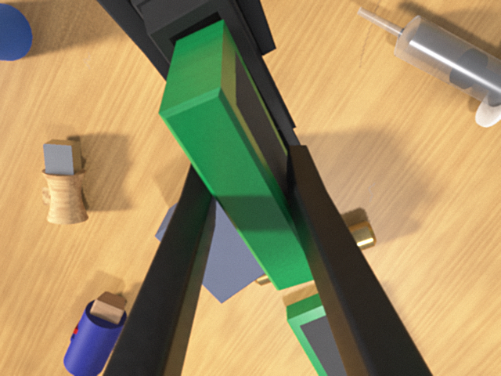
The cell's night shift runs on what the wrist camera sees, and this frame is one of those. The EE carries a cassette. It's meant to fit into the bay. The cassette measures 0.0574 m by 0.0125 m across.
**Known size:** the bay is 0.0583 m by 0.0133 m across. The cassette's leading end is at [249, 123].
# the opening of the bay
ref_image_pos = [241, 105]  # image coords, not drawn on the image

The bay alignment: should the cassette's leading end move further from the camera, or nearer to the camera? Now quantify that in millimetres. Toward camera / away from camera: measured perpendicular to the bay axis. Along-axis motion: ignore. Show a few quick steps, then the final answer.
Leading end at [249, 123], bay at [241, 105]
Gap along the axis ≈ 8.2 mm
Pushed straight in, it lands at [241, 104]
Its miss has a component of 0.1 px nearer to the camera
Scale that way ≈ 2.63 px/mm
Offset = 0.1 / 2.63 = 0.0 mm
Answer: 0.0 mm

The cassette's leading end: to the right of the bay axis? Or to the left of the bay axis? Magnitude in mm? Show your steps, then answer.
Leading end at [249, 123], bay at [241, 105]
Gap along the axis ≈ 8.2 mm
Pushed straight in, it lands at [241, 104]
Its miss has a component of 0.1 px to the right
Scale that way ≈ 3.46 px/mm
Offset = 0.1 / 3.46 = 0.0 mm
Answer: 0.0 mm

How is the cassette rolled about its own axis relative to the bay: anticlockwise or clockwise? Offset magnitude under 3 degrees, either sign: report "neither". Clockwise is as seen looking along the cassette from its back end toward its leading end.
neither

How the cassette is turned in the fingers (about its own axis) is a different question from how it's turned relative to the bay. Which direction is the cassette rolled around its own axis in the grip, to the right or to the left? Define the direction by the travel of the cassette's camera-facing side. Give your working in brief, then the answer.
Across its leading end, its midline runs from [232, 130] to [266, 116]
Square in the fingers, that would run from [230, 123] to [267, 122]
So it's rolled about 23° to the left
Answer: left

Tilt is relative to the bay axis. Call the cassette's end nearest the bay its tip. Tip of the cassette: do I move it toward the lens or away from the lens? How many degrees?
Toward the lens, 14°
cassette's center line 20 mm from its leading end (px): [251, 166]
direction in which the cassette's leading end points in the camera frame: [-0.05, -0.63, 0.77]
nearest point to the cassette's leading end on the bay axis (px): [249, 123]
